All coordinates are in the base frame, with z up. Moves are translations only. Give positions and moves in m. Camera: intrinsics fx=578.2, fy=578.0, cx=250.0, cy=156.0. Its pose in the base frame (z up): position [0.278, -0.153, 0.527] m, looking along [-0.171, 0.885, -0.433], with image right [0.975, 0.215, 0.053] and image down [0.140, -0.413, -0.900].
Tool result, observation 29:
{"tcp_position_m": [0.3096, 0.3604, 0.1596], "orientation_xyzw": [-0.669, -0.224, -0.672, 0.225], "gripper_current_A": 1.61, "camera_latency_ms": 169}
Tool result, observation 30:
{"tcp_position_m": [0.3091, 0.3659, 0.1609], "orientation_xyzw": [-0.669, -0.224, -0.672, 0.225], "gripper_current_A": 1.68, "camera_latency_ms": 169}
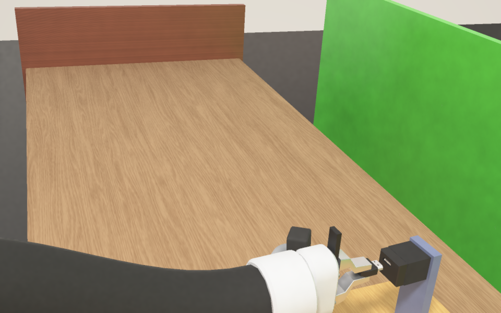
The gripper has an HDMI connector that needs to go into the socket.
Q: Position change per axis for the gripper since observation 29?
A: [-0.0005, 0.0055, 0.0013]
